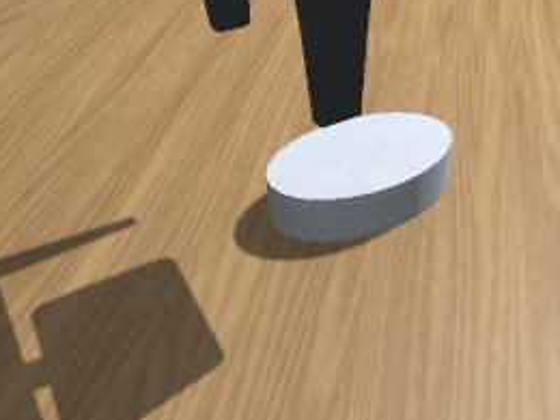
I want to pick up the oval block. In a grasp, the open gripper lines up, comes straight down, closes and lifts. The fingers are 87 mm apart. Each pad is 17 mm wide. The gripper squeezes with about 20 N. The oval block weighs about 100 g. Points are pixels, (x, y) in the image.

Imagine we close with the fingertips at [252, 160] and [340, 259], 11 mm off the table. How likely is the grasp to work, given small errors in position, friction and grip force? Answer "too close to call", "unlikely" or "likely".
too close to call
